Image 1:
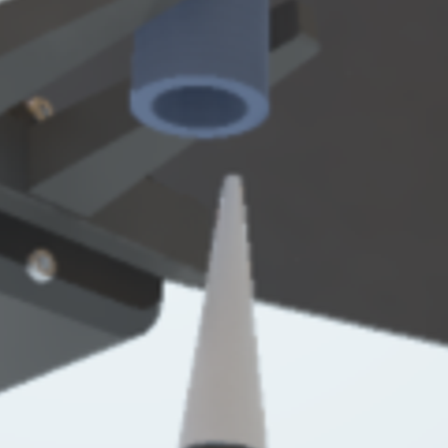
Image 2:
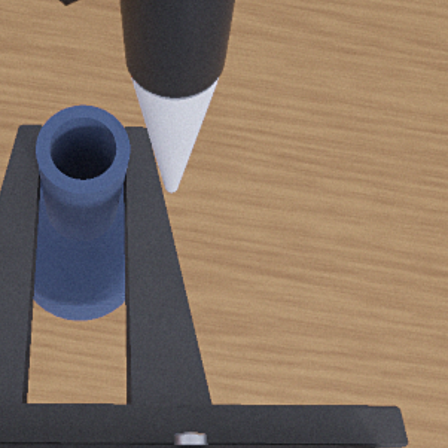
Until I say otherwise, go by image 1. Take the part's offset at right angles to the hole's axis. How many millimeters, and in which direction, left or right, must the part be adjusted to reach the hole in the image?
5 mm, left

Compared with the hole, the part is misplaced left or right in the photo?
Right

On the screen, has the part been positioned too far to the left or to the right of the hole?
It has been positioned too far to the right.

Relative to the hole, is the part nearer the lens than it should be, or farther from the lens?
Farther

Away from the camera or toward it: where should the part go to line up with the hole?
Toward it

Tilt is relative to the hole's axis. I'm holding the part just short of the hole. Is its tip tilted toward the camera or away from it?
Away from the camera.
